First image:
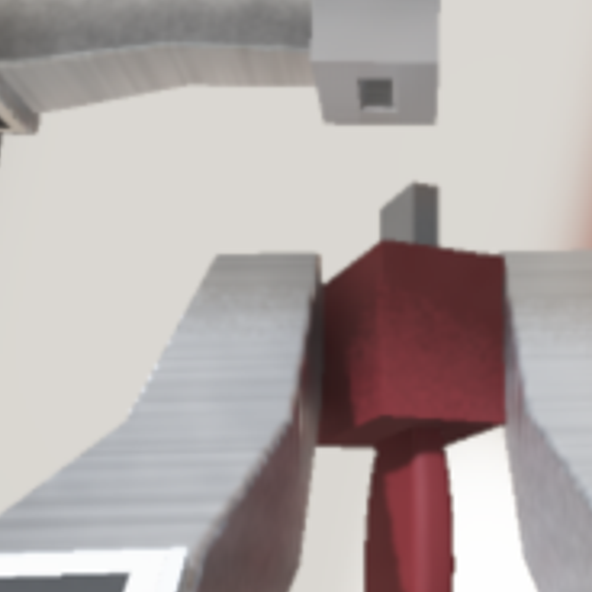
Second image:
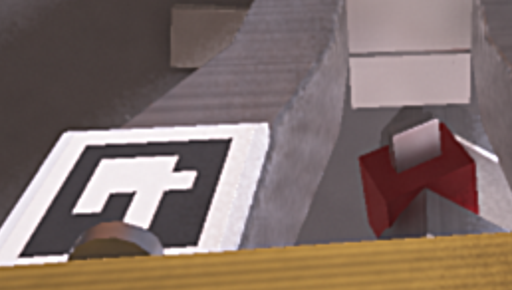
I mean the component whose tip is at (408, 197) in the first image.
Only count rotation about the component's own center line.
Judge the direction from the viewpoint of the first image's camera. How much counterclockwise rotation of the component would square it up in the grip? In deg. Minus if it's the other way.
24
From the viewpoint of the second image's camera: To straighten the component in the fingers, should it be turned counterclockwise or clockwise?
clockwise
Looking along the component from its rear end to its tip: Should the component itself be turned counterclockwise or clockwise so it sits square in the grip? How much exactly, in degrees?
counterclockwise, 24°
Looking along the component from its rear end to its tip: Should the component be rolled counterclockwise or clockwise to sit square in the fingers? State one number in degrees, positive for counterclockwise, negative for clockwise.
24
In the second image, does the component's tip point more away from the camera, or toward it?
toward
